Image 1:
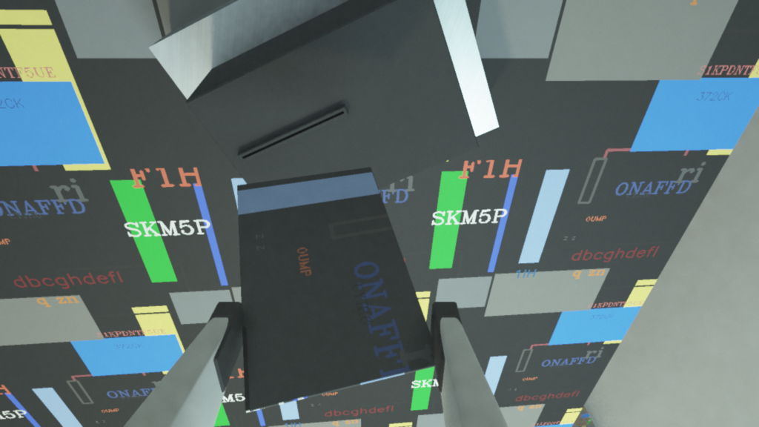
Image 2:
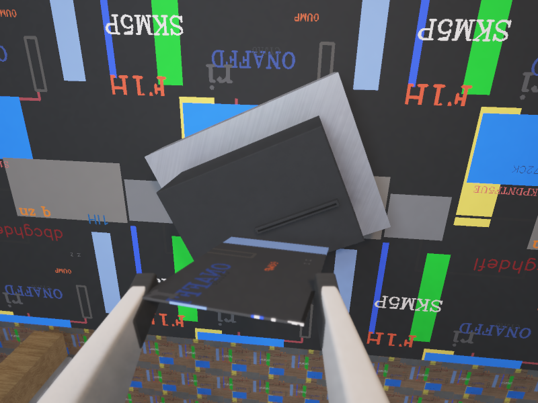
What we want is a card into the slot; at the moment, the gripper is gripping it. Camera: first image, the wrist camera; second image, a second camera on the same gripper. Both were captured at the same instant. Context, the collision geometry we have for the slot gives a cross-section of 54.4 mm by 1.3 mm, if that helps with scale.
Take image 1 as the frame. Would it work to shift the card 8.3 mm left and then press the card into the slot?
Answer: No. Swing the card's tail end 12 deg left and 10 deg towards the camera, pivoting on its leading end. Roll it 23 deg counterclockwise, as seen from its tail end. Then make that move, and push it straight in.
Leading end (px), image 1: (306, 176)
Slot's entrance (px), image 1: (292, 135)
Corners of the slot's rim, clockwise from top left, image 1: (243, 156), (341, 111), (342, 114), (245, 158)
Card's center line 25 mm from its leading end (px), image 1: (315, 221)
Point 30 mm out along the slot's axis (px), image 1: (286, 166)
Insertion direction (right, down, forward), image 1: [-0.10, -0.58, 0.81]
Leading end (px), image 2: (279, 241)
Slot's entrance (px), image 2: (296, 217)
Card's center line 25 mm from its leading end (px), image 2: (267, 254)
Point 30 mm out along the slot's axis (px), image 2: (294, 239)
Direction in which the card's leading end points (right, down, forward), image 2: [0.25, -0.13, 0.96]
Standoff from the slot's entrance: 36.2 mm
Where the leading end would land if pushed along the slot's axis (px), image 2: (283, 215)
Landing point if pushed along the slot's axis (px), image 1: (309, 137)
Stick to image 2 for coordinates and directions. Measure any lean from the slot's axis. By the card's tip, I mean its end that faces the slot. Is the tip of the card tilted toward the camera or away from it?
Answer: away
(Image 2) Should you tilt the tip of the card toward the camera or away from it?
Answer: toward
